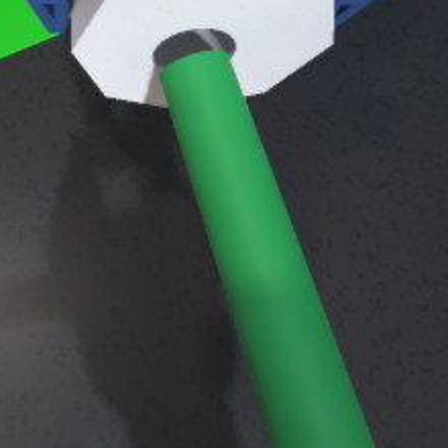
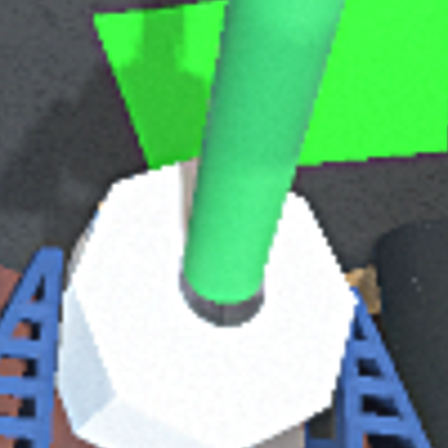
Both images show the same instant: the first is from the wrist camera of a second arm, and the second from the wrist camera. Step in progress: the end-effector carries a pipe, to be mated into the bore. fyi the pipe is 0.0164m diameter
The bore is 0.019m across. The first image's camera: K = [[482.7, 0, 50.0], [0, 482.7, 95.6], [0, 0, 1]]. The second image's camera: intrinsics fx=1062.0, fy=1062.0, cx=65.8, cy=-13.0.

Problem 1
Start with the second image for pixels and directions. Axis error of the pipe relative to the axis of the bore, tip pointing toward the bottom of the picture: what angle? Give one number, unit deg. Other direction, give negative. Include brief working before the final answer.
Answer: Tip at [223, 264]
50 mm back along its center line: [256, 121]
If it were straight, that would be at [320, 167]
The difference has a component of 45.5 px toward the top of the picture
At about 5.7 px/mm, that's 45.5 / 5.7 = 8.0 mm
Its back end leans asin(8.0 / 50) = 9° that way, so its tip points toward the bottom of the picture
=> 9
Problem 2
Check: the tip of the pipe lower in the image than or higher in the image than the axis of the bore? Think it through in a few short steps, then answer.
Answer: Tip at [223, 264], bore at [222, 280]
Gap along the axis ≈ 2.1 mm
Pushed straight in, it lands at [220, 267]
Its miss has a component of 12.4 px toward the top of the picture
Scale that way ≈ 4.93 px/mm
Offset = 12.4 / 4.93 = 2.5 mm
=> Higher
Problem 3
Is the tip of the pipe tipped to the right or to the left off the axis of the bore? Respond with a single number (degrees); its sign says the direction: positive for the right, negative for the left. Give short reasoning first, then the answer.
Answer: Tip at [223, 264]
50 mm back along its center line: [256, 121]
If it were straight, that would be at [320, 167]
The difference has a component of 55.2 px to the left
At about 5.84 px/mm, that's 55.2 / 5.84 = 9.5 mm
Its back end leans asin(9.5 / 50) = 11° that way, so its tip points to the right
=> 11
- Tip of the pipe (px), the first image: [193, 67]
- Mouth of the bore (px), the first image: [193, 53]
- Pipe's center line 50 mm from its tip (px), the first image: [270, 293]
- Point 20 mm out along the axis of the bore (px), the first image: [206, 131]
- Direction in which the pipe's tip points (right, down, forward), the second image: [0.00, 0.67, 0.75]
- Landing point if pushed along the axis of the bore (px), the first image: [192, 60]
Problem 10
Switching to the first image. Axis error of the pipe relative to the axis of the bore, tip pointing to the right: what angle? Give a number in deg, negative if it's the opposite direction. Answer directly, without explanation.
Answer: -8
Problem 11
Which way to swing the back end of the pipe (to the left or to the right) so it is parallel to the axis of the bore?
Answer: Left
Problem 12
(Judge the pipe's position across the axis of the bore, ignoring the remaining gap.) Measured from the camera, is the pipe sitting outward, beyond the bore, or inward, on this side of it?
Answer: Outward
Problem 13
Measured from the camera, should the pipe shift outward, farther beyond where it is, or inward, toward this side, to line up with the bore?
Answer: Inward
